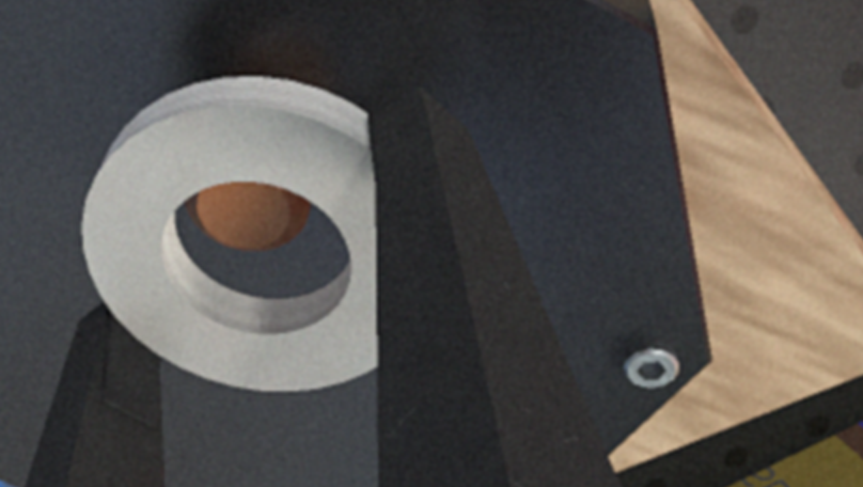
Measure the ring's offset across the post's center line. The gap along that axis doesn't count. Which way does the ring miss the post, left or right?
right
